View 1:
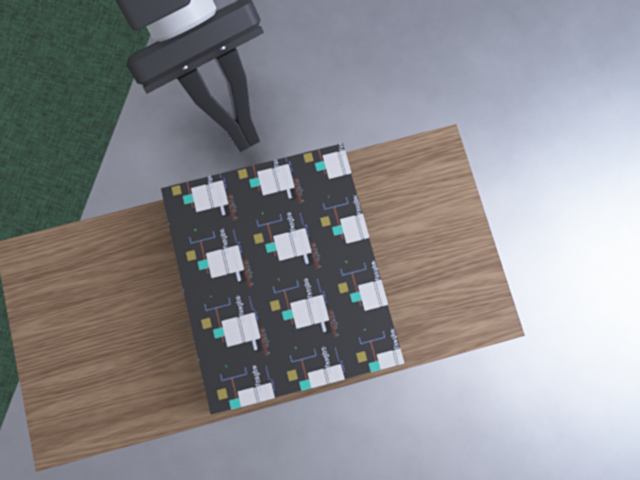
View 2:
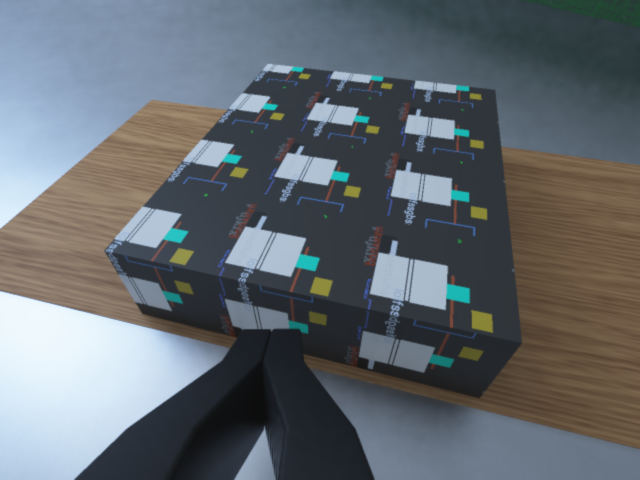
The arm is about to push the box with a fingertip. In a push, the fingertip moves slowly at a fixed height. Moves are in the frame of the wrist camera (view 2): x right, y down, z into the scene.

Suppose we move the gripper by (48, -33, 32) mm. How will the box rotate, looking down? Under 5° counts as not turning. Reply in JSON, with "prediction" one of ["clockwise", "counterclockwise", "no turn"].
{"prediction": "counterclockwise"}
